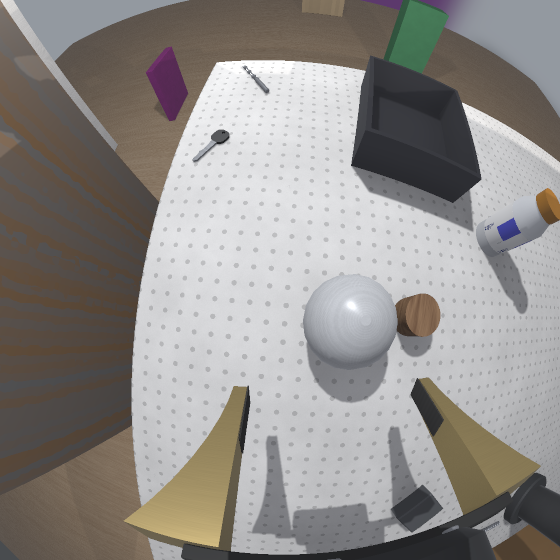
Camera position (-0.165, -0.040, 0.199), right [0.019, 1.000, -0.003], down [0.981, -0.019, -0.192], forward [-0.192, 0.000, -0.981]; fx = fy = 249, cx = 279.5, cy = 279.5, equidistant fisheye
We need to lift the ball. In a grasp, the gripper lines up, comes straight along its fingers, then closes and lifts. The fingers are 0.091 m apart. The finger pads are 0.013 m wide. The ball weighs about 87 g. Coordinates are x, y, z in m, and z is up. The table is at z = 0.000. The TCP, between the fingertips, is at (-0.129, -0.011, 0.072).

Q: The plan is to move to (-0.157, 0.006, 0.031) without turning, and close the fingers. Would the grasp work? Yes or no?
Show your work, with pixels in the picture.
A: Open fingertips: (281, 338) and (405, 334)
Their height above the table: 0.031 m
Way in: clear.
The fingers overlap it by 0.028 m from their tips.
Width at the pads: 0.063 m
Once gripped, the pads press on it about 15° from head-on.
Weight: about 87 g
Center of mass: (350, 322)
The pads can hold that.
Answer: Yes

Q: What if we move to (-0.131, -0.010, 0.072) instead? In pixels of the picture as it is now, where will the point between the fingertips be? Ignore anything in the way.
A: (340, 390)

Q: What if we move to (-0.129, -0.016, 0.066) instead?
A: (326, 392)

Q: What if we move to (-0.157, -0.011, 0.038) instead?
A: (325, 338)

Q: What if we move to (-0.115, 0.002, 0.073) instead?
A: (361, 415)
